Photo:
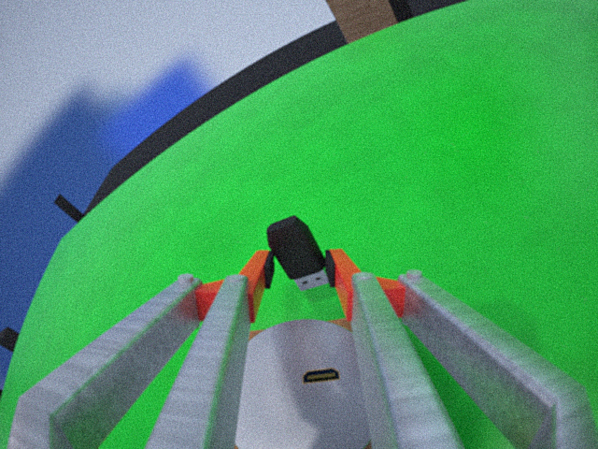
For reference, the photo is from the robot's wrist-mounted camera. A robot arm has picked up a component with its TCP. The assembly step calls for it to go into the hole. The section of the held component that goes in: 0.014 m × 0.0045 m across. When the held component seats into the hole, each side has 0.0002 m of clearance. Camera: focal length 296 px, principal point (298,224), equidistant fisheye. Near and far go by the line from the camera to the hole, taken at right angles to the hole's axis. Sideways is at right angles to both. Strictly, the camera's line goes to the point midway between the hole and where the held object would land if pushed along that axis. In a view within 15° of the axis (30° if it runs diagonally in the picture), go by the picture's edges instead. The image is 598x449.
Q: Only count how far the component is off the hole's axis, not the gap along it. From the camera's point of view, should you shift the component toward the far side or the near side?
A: The near side
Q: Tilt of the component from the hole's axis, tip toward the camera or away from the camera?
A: Toward
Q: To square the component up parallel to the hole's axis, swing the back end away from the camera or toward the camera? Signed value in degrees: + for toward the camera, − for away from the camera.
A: +21
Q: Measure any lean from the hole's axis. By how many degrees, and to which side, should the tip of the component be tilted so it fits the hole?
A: 5° to the left
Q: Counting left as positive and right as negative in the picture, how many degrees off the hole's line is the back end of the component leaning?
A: 5°
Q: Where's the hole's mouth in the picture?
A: (320,375)
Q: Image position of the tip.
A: (315,284)
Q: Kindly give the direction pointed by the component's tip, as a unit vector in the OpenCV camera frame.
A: [0.43, 0.80, 0.42]
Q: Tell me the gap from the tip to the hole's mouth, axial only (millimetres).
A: 4.6 mm
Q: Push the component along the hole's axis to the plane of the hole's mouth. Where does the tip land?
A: (317,289)
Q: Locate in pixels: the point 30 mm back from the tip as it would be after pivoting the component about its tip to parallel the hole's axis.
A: (299,242)
